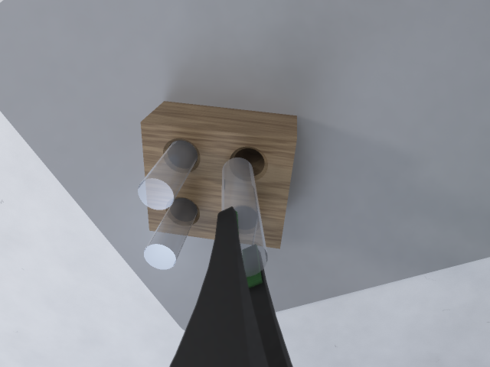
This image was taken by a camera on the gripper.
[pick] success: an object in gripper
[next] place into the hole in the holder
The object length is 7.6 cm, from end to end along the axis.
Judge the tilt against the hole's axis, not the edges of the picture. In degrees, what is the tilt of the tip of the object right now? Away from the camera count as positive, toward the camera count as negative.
+5°
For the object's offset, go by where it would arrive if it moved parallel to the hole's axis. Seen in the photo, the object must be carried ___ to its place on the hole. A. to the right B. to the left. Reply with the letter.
A
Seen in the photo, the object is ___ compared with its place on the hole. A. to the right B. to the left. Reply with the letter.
B
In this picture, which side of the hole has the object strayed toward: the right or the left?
It has strayed toward the left.
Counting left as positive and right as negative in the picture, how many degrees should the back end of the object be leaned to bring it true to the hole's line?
9°
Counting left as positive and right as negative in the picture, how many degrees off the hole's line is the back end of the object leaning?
-9°
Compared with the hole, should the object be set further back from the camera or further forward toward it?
Further forward
